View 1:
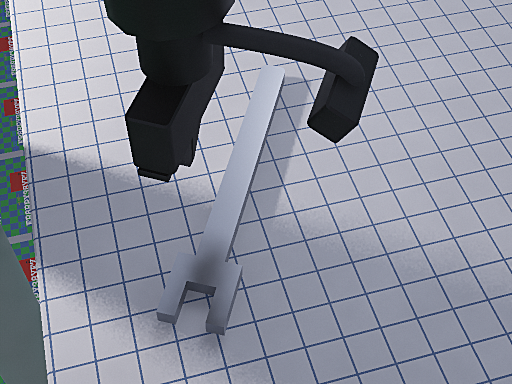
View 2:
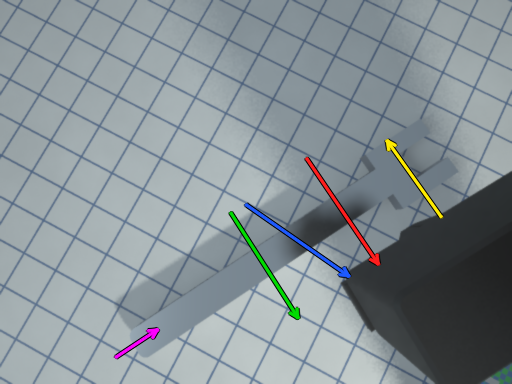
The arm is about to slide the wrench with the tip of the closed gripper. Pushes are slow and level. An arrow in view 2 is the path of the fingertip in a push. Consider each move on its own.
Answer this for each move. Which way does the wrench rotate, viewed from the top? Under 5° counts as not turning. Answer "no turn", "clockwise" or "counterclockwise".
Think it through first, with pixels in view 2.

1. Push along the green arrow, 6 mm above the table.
Center of mass: [305, 232]
Path: [230, 213] to [297, 317]
Looking along the push, its line passes 43 mm right of the center of mass.
Pushing on the right turns it counterclockwise.
Answer: counterclockwise

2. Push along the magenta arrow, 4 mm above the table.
Center of mass: [305, 232]
Path: [116, 357] to [157, 329]
The line of the push goes through the center of mass.
That leaves almost no lever to turn it.
Answer: no turn
